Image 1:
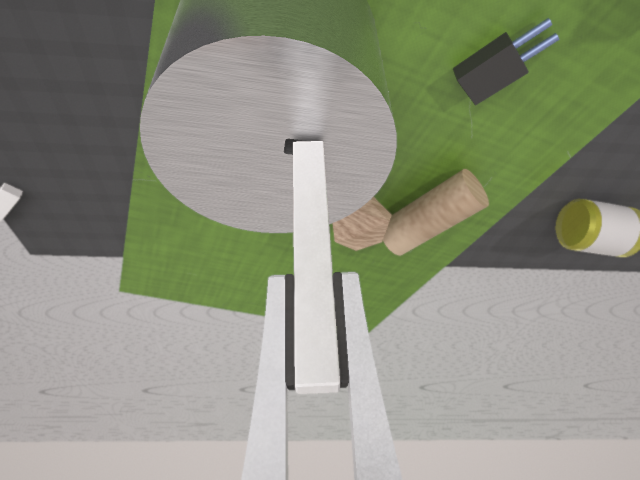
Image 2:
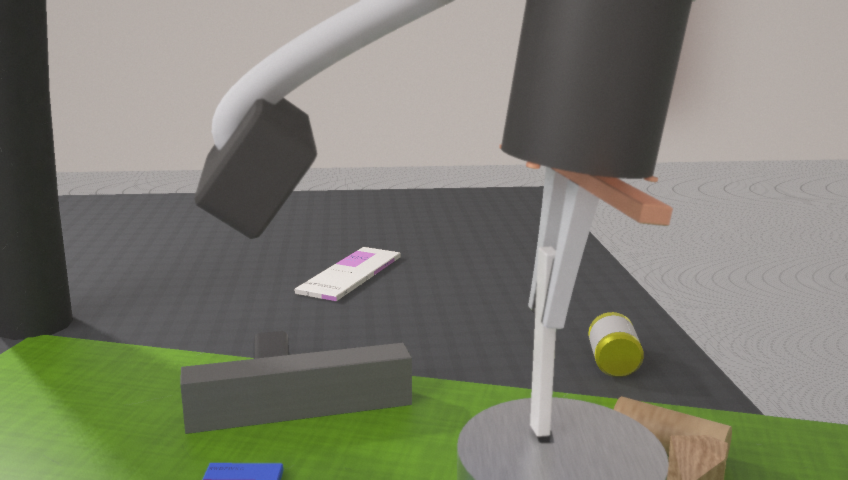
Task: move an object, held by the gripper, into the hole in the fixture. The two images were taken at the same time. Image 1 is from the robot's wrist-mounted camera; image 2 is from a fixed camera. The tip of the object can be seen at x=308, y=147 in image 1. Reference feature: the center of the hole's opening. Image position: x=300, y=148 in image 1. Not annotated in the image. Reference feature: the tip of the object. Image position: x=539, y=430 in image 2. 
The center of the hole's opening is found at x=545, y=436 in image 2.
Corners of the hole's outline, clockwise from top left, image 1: x=285, y=138, x=318, y=142, x=315, y=157, x=283, y=153
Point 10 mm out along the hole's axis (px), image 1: x=300, y=169
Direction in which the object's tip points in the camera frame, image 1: [-0.04, -0.80, 0.60]
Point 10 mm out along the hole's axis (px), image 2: x=546, y=414
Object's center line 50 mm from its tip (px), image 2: x=545, y=316
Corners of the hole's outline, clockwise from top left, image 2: x=535, y=429, x=551, y=429, x=555, y=443, x=538, y=443
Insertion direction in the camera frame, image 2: [0.00, 0.95, 0.31]
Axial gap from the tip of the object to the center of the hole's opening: 1.3 mm
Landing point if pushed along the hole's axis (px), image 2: x=539, y=433
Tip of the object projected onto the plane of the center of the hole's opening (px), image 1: x=308, y=144
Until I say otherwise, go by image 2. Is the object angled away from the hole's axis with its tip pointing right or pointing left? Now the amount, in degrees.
Right, 0.2 degrees
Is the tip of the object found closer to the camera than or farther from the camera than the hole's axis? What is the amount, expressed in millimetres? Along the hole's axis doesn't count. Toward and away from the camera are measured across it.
Farther, 1.9 mm
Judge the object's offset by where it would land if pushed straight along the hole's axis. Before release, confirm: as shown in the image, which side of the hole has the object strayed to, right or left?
Left
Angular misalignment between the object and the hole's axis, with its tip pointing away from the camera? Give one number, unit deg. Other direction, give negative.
-1.1
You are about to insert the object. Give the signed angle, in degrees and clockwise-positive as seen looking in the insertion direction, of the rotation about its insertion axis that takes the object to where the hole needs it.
+10.4°
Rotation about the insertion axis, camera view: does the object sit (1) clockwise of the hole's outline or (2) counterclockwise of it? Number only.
2
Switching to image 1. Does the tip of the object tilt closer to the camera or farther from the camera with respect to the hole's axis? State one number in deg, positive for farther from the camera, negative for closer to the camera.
-0.1
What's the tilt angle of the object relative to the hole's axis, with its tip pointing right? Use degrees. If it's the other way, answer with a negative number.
-1.1
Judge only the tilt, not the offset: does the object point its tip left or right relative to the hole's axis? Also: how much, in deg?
Left, 1.1 degrees
